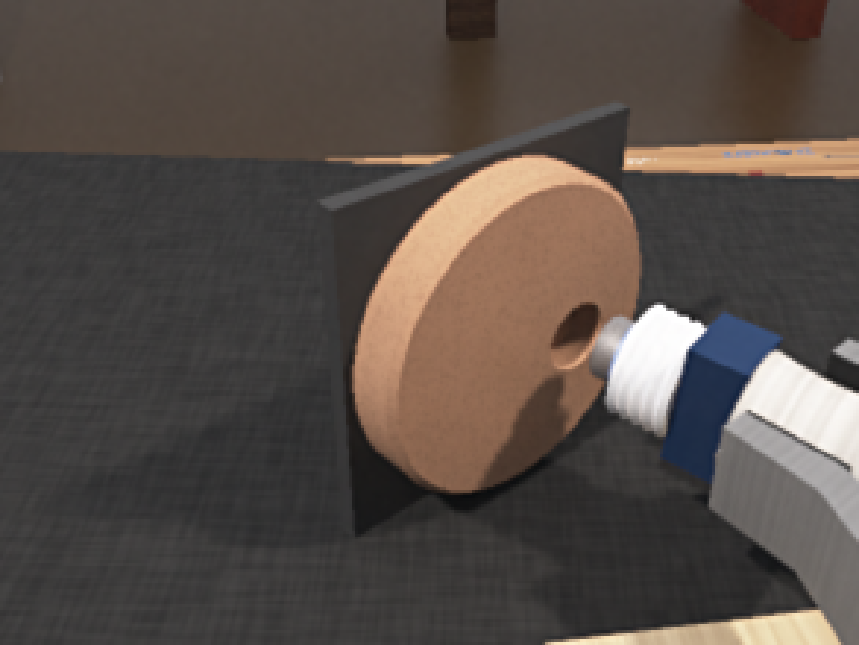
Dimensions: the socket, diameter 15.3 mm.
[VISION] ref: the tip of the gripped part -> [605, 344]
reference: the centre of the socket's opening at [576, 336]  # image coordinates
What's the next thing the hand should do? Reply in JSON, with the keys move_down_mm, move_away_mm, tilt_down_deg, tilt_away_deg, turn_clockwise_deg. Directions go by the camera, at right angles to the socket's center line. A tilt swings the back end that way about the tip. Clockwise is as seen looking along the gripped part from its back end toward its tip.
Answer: {"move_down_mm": 1.6, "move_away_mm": 4.4, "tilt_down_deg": 4, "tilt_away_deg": -11, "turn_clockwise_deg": 0}
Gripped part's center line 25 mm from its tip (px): [712, 395]
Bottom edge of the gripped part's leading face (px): [591, 372]
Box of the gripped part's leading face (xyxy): [589, 316, 621, 373]
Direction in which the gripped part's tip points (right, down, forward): [-0.82, -0.41, 0.39]
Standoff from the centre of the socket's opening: 1.0 cm
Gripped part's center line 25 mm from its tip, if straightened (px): [700, 399]
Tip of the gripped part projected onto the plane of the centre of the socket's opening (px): [570, 324]
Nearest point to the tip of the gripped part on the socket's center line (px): [611, 356]
